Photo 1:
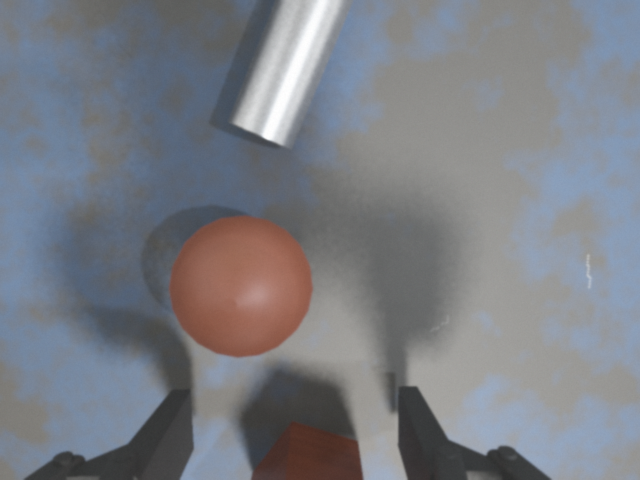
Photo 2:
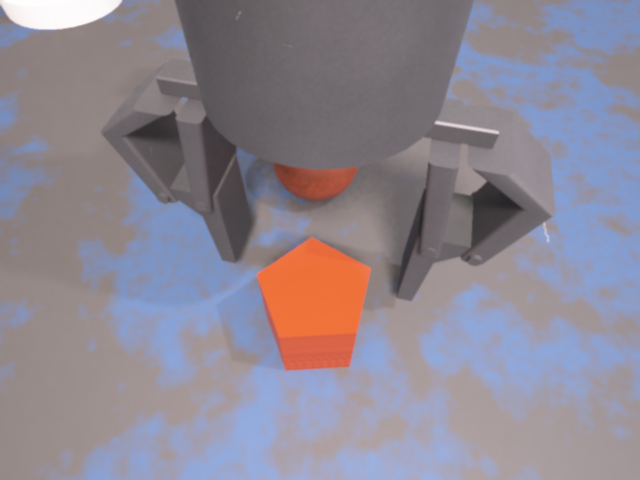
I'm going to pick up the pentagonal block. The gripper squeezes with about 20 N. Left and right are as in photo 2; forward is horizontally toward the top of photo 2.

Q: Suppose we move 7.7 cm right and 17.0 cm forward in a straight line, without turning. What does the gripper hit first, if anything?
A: The ball
